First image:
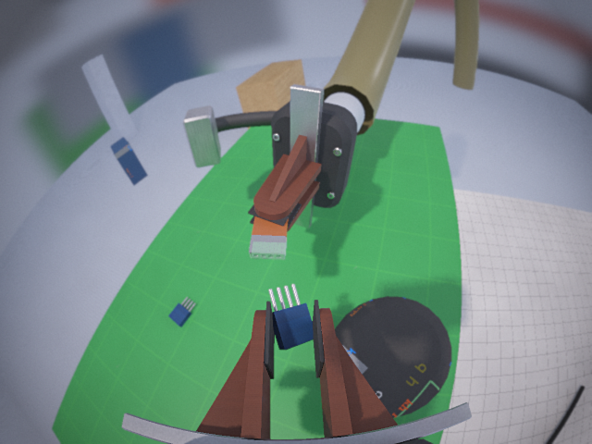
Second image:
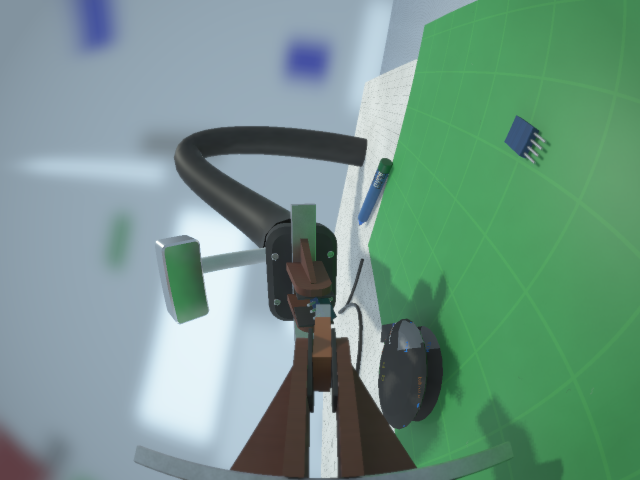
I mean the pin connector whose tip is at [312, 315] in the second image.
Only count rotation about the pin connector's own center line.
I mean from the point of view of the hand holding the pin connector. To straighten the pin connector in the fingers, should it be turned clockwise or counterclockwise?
counterclockwise

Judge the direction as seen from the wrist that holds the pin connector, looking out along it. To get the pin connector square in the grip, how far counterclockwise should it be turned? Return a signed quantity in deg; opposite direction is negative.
32

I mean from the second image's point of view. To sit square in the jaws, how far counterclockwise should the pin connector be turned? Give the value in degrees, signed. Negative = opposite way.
-32
